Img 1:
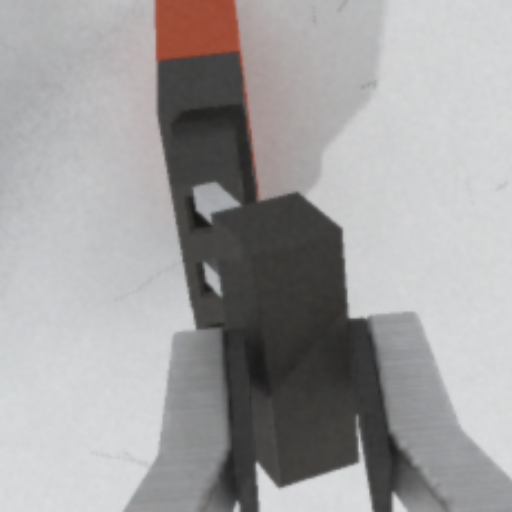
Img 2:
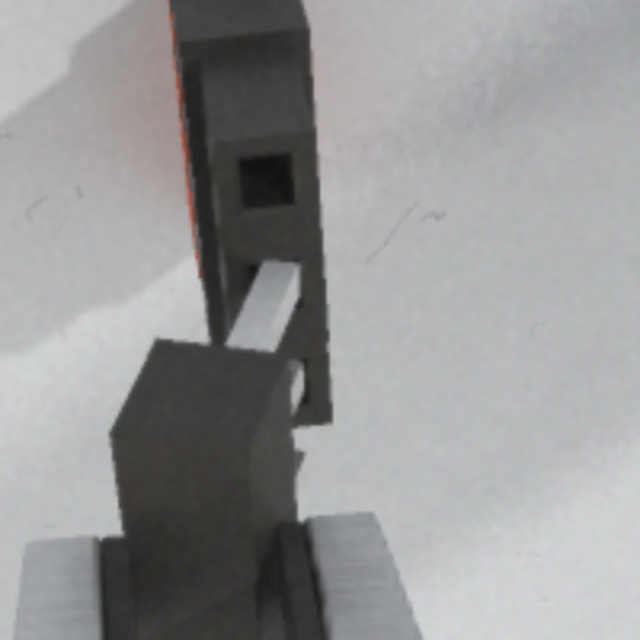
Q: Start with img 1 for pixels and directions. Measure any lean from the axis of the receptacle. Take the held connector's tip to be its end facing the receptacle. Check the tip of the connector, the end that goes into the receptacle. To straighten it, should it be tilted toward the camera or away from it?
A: Toward the camera

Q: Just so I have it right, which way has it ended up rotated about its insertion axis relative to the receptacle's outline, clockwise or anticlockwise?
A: Clockwise

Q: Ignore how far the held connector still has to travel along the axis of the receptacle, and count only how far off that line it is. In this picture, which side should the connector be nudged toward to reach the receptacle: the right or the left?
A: It should be nudged toward the right.

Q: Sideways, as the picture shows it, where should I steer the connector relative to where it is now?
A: Further right

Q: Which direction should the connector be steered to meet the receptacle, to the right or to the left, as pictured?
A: It should be steered to the right.

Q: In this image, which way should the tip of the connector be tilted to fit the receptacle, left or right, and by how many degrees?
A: Right, 20 degrees

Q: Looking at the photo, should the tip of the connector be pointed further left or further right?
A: It should be pointed further right.

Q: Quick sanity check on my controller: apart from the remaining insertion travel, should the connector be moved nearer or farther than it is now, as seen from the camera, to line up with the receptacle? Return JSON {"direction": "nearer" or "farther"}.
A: {"direction": "farther"}
